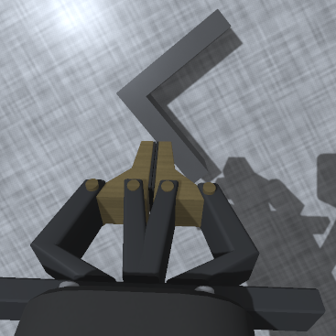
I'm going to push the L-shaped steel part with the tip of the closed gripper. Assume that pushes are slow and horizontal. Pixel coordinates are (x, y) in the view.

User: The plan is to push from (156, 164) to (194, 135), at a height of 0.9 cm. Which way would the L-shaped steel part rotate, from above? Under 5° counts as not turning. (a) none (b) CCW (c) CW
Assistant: b
